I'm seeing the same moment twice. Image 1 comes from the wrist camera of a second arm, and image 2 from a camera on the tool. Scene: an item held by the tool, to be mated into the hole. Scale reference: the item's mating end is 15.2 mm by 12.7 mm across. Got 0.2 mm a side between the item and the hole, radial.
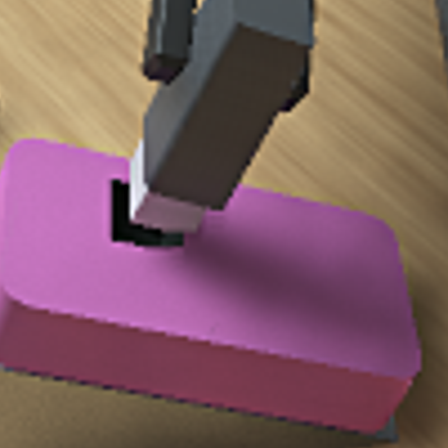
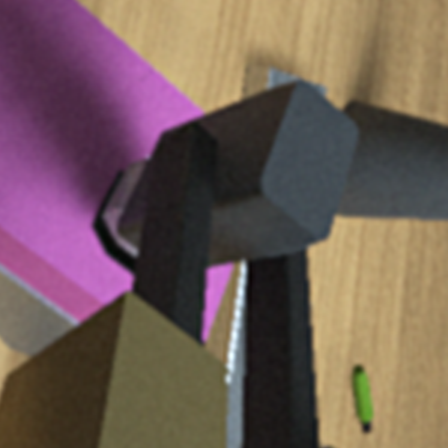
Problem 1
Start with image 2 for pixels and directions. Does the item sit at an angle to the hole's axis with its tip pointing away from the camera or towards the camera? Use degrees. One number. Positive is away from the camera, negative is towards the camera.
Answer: 2
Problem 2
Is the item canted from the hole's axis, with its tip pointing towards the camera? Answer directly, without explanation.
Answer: no
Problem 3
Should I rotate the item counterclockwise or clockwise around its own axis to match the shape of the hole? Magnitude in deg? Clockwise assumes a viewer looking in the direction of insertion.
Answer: 0 deg
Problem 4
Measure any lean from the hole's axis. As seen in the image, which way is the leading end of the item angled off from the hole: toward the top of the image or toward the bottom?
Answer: bottom
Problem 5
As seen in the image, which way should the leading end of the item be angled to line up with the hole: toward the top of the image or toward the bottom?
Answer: top
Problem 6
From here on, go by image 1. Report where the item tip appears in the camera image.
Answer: x=161, y=202
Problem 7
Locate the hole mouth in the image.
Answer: x=146, y=216
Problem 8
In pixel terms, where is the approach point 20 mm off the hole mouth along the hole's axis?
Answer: x=183, y=136
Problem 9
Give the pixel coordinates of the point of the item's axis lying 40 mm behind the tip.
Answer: x=250, y=37
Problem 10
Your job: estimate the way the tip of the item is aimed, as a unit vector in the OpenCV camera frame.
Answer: [-0.44, 0.76, 0.48]
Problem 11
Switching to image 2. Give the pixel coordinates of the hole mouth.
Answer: x=131, y=217
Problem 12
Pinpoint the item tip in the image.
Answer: x=140, y=208
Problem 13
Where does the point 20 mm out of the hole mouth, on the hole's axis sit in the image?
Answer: x=195, y=204
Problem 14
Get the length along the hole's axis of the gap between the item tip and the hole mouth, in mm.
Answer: 4 mm
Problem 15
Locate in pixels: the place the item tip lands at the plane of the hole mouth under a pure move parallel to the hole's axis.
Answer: x=126, y=211
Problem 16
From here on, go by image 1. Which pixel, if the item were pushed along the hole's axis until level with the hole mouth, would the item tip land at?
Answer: x=153, y=219
